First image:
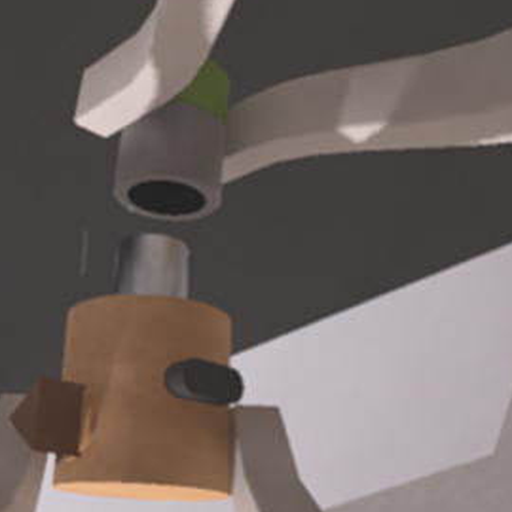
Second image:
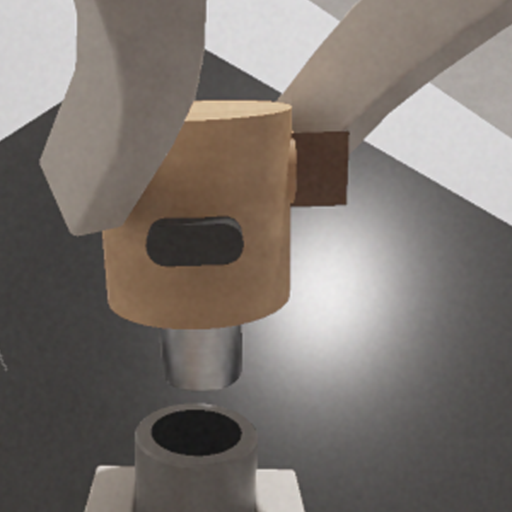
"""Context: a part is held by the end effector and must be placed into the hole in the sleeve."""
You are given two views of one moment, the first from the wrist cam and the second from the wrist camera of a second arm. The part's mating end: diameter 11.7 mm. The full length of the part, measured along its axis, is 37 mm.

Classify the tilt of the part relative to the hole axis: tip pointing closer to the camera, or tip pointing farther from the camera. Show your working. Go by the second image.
If it were straight, the part would be seen about 65° from end-on
It's seen about 63° from end-on
Its back end leans 65 - 63 = 2° closer to the camera, so its tip points farther from the camera
So: farther

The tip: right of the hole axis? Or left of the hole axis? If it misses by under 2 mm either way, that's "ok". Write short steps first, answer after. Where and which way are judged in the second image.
Tip at (202, 372), hole at (196, 431)
Gap along the axis ≈ 8.7 mm
Pushed straight in, it lands at (201, 426)
Its miss has a component of 4.5 px right
Scale that way ≈ 6.77 px/mm
Offset = 4.5 / 6.77 = 0.7 mm
So: ok

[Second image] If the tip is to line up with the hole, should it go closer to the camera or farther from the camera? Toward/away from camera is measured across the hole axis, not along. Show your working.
The second image: tip at (202, 372), hole at (196, 431)
The first image: tip at (152, 247), hole at (166, 198)
Let g be the gap along the axis, d the offset away from the second image's camera, and s the offset to the right in the second image
s ≈ 0.7 mm
In the second image it looks 8.3 mm out along the axis: 0.87 g + 0.5 d = 8.3
In the first image it looks -1.4 mm across the axis (right is positive): -0.59 d - 0.81 s = -1.4
Solving: g = 8.7 mm, d = 1.4 mm
So: closer

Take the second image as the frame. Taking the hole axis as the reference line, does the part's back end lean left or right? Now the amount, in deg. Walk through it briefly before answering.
Tip at (202, 372)
30 mm back along its center line: (194, 167)
If it were straight, that would be at (206, 165)
The difference has a component of 12.1 px left
At about 7.59 px/mm, that's 12.1 / 7.59 = 1.6 mm
Its back end leans asin(1.6 / 30) = 3° that way, so its tip points right
So: 3° left
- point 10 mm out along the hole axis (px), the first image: (160, 253)
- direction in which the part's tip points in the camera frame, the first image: [0.05, -0.89, 0.45]
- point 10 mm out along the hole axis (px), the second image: (197, 368)
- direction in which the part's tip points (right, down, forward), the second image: [0.04, 0.95, 0.32]
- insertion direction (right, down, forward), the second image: [-0.01, 0.96, 0.28]
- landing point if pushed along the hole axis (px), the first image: (157, 199)
